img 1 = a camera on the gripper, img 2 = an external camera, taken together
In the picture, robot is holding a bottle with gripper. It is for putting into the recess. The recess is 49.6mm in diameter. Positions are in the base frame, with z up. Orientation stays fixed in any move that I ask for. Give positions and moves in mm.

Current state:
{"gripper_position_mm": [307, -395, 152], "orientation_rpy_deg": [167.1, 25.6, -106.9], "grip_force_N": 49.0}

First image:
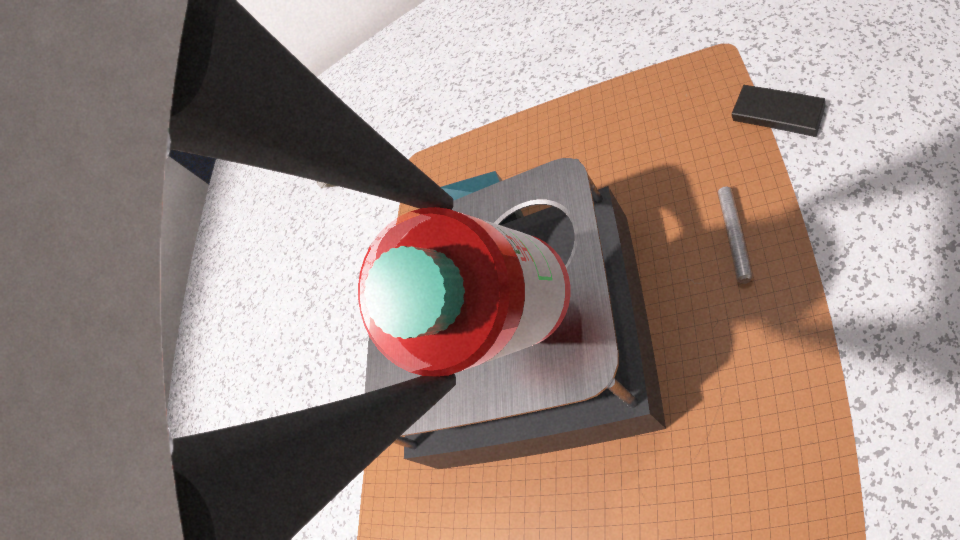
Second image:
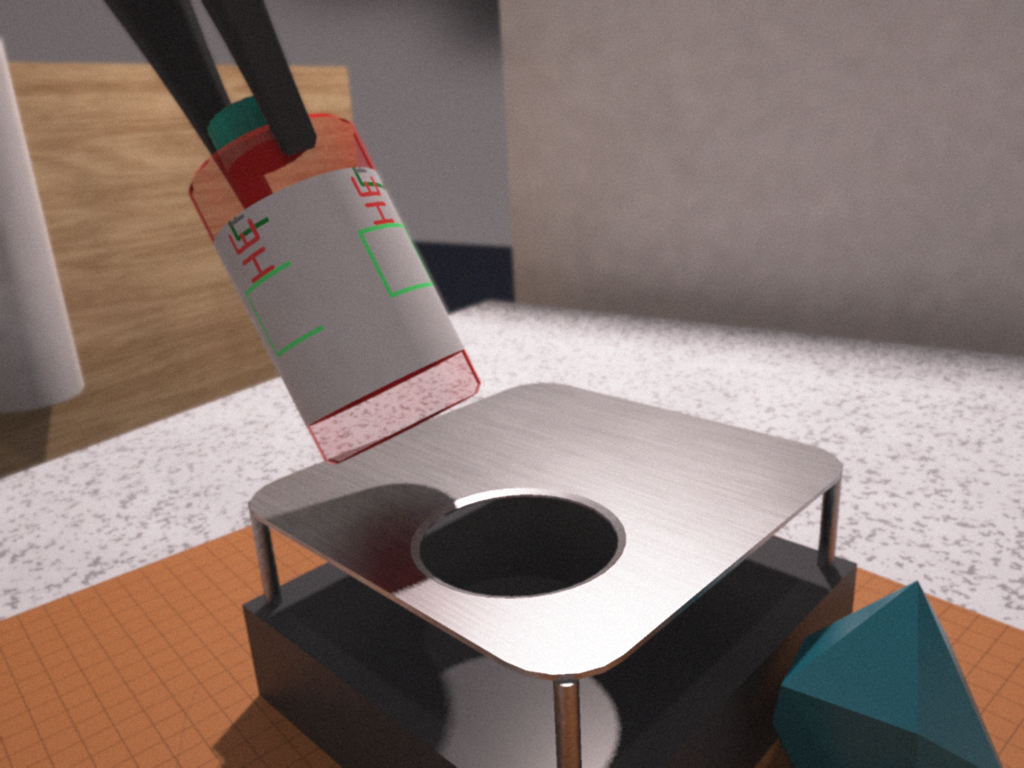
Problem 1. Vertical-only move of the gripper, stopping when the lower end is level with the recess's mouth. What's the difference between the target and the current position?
[0, 0, -22]
